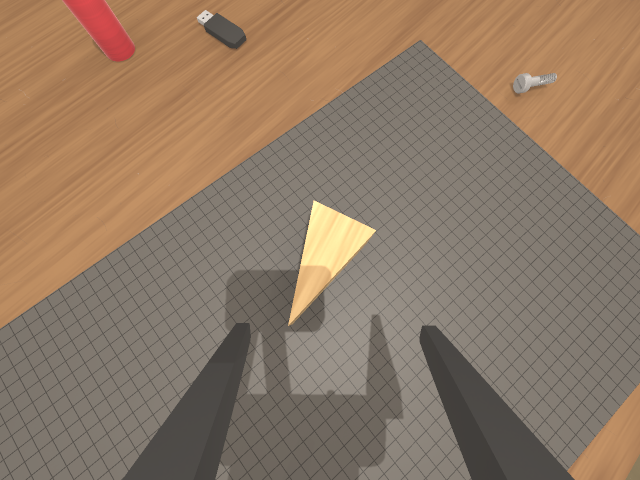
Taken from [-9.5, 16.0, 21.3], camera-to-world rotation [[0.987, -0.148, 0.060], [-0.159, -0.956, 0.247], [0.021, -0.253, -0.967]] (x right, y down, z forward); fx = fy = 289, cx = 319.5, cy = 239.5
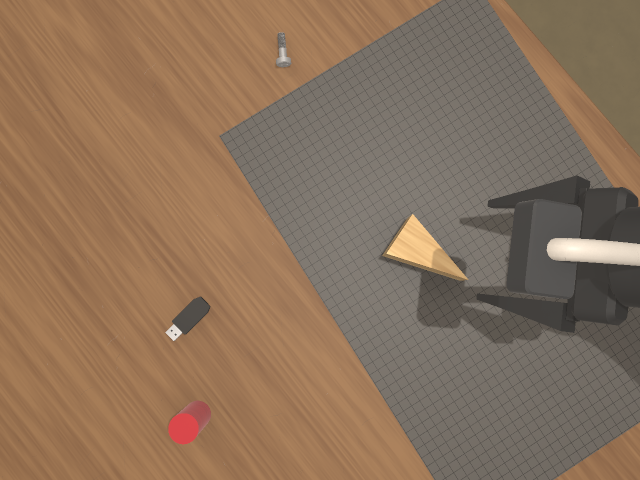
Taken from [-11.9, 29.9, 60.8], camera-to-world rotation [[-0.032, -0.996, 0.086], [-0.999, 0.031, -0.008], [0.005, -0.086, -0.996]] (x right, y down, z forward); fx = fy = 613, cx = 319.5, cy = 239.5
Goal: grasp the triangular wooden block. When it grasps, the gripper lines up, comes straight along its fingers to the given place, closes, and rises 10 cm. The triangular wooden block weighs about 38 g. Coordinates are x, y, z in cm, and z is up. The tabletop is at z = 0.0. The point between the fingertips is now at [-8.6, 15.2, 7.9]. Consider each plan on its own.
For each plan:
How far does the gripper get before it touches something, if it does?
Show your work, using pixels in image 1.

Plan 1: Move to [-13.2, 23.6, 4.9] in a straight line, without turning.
Path of the gripper's tip: [335, 330] to [234, 198]
Height above the table: 7.9 cm to 4.9 cm
Nothing is in the way.
Answer: All the way

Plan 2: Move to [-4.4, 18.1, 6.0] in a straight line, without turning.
Path of the gripper's tip: [335, 330] to [400, 260]
Height above the table: 7.9 cm to 6.0 cm
Nothing is in the way.
Answer: All the way

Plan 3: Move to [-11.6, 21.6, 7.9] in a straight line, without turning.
Path of the gripper's tip: [335, 330] to [255, 208]
Height above the table: 7.9 cm to 7.9 cm
Nothing is in the way.
Answer: All the way
